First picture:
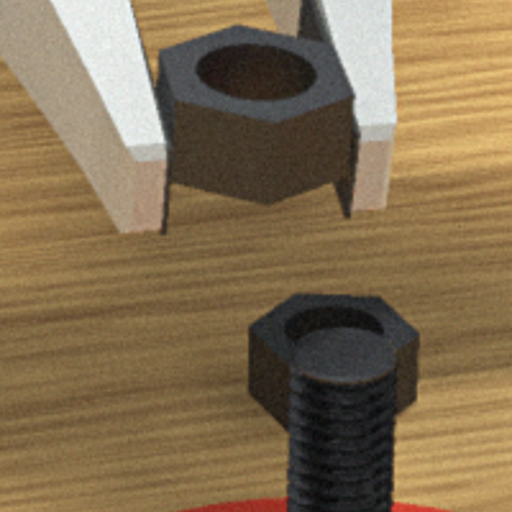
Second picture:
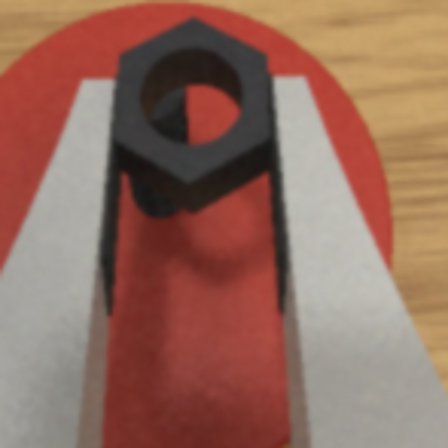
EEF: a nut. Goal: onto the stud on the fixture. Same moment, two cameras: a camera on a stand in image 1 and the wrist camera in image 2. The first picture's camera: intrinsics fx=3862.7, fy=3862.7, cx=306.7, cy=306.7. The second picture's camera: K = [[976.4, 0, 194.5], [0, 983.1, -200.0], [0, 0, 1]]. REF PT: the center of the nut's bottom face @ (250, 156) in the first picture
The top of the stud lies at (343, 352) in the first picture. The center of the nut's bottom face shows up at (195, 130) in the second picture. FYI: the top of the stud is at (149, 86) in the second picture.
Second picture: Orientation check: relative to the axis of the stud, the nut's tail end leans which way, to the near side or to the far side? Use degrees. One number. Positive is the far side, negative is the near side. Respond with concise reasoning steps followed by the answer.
Bottom at (195, 130)
10 mm back along its center line: (191, 95)
If it were straight, that would be at (194, 99)
The difference has a component of 4.9 px to the far side
At about 7.73 px/mm, that's 4.9 / 7.73 = 0.6 mm
Its tail end leans asin(0.6 / 10) = 3° that way, so its bottom points to the near side
Answer: 3
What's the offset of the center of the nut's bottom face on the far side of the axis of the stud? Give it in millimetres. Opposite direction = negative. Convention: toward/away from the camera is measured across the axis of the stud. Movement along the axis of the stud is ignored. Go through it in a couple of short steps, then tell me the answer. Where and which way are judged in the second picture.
The second picture: bottom at (195, 130), stud at (149, 86)
The first picture: bottom at (250, 156), stud at (343, 352)
Let g be the gap along the axis, d the offset away from the second picture's camera, and s the offset to the right in the second picture
s ≈ 6.1 mm
In the second picture it looks -6.4 mm out along the axis: 0.41 g + 0.91 d - 0.04 s = -6.4
In the first picture it looks 20.8 mm out along the axis: 0.87 g - 0.46 d - 0.16 s = 20.8
Solving: g = 17.3 mm, d = -14.6 mm
Answer: -14.6
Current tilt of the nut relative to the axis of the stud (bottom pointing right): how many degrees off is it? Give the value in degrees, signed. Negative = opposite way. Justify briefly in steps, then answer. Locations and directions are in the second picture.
Bottom at (195, 130)
10 mm back along its center line: (191, 95)
If it were straight, that would be at (194, 99)
The difference has a component of 3.0 px left
At about 8.01 px/mm, that's 3.0 / 8.01 = 0.4 mm
Its tail end leans asin(0.4 / 10) = 2° that way, so its bottom points right
Answer: 2
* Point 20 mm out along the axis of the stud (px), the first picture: (348, 184)
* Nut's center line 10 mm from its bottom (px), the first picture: (256, 73)
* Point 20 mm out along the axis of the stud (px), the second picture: (142, 25)
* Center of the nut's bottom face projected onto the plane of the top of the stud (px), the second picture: (197, 177)
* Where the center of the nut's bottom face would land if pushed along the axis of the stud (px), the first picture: (248, 298)
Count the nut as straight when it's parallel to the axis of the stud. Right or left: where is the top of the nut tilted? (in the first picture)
right
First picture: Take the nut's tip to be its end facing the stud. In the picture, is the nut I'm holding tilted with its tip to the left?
Yes
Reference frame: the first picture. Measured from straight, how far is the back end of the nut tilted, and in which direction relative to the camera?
3°, toward the camera
